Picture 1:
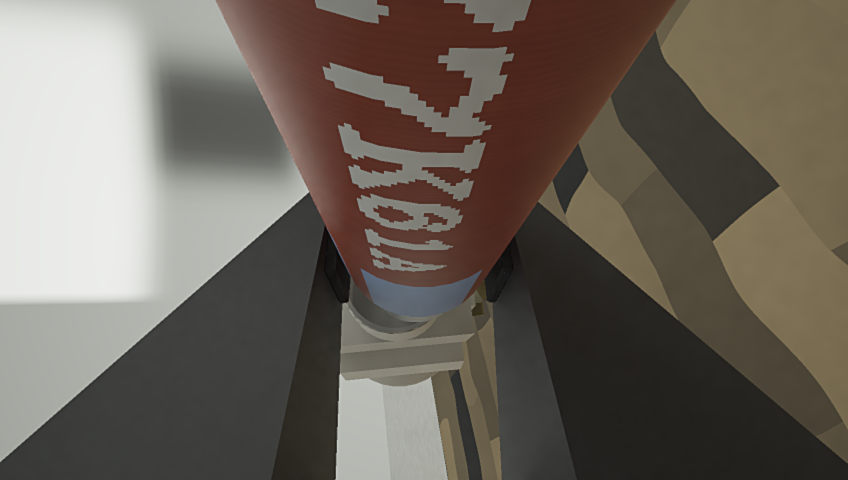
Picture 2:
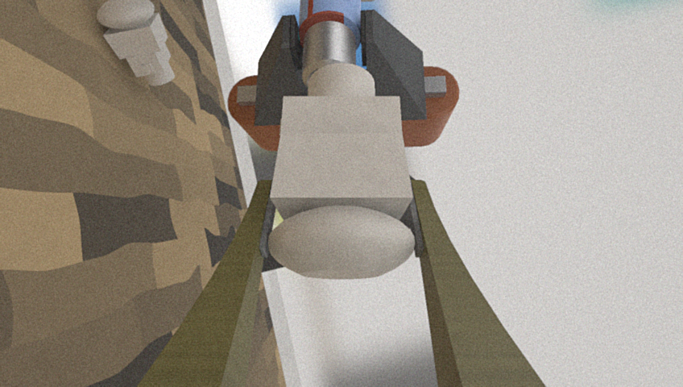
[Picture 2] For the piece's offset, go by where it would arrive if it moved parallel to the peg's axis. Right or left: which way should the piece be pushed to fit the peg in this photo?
It should be pushed to the left.

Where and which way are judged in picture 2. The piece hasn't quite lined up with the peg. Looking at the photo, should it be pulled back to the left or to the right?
It should be pulled back to the left.

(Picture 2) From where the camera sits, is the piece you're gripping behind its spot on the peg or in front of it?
In front

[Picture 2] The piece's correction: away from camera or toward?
Away from the camera.

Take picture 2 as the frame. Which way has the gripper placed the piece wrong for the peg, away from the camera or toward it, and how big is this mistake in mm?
Toward the camera, 1 mm.
